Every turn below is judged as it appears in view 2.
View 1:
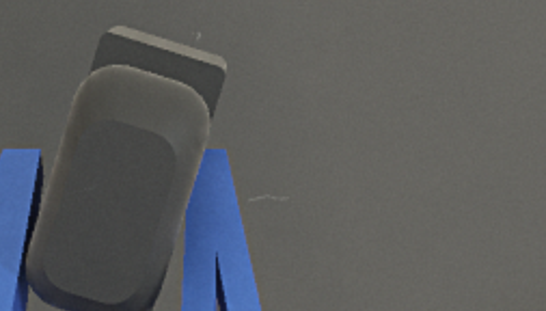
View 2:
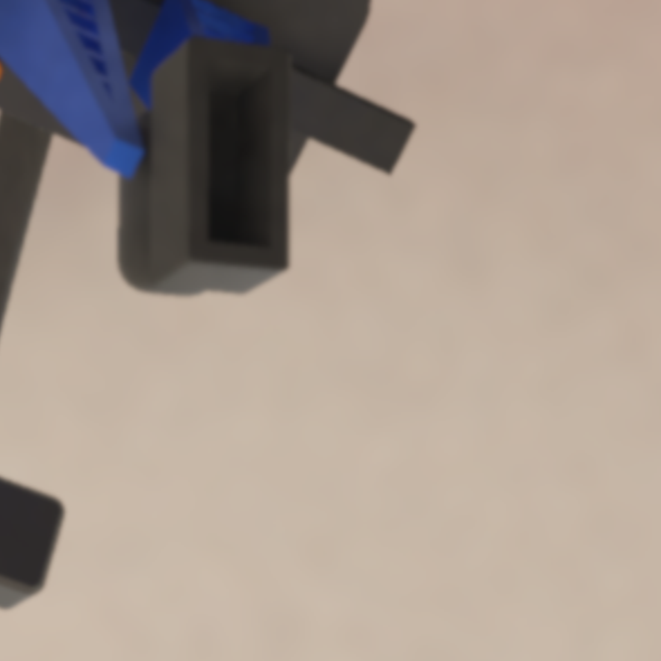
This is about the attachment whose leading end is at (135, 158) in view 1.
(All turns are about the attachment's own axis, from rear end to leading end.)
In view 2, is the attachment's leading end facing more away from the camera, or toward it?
toward
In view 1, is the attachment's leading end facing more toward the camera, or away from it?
away
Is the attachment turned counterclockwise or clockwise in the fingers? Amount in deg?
counterclockwise, 17°
